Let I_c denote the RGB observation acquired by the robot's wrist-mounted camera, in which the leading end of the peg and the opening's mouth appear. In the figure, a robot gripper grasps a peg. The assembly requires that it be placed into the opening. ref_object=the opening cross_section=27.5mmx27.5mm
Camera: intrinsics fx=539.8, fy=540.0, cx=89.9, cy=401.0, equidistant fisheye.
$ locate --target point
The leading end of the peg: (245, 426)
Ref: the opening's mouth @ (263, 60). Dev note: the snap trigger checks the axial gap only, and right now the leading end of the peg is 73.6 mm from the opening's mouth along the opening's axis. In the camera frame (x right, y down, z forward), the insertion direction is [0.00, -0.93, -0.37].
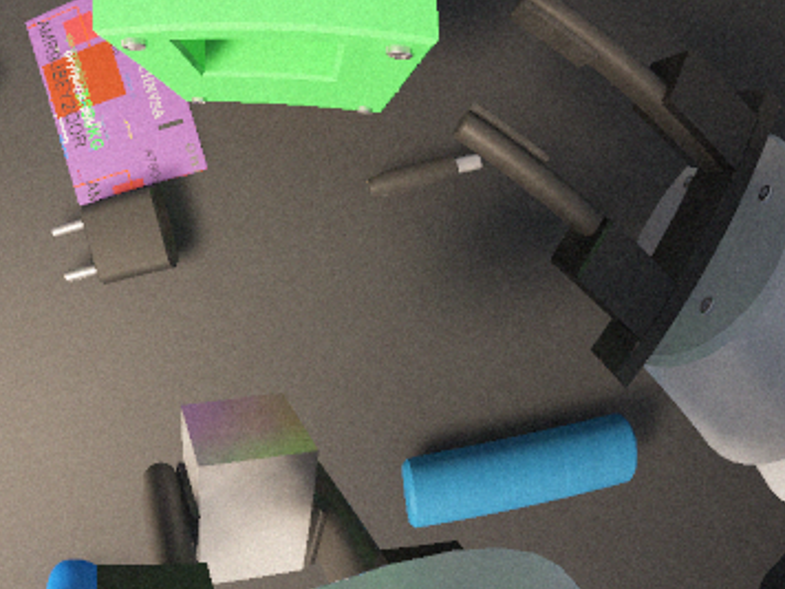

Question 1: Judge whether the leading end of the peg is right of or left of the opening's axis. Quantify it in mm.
Right, 0.4 mm
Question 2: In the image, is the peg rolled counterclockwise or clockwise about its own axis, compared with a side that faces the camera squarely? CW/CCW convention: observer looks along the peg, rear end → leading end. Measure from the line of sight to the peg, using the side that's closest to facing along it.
Clockwise
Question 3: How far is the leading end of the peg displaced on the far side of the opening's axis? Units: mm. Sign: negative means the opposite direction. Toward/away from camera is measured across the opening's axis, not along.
-2.3
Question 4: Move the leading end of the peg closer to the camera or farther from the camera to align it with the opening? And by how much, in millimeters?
Farther, 2.3 mm
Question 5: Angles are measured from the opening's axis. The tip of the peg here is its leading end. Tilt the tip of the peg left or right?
Right
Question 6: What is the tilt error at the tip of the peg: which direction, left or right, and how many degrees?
Left, 5°
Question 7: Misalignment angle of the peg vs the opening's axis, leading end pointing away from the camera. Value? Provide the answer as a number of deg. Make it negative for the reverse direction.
-9
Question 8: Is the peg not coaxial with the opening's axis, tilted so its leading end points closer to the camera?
Yes
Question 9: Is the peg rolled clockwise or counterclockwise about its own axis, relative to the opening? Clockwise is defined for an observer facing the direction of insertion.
Clockwise
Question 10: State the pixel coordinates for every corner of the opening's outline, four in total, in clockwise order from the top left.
(176, 41), (339, 45), (332, 80), (205, 75)
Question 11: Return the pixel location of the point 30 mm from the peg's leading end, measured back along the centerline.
(242, 532)
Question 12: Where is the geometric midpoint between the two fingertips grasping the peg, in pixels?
(234, 487)
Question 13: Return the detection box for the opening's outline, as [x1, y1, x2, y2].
[176, 41, 339, 80]
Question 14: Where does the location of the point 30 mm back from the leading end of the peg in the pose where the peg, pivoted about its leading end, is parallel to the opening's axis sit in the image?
(228, 542)
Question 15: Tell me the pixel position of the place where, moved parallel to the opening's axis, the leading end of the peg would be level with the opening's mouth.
(265, 57)
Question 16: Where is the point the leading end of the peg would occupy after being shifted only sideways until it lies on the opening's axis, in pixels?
(243, 421)
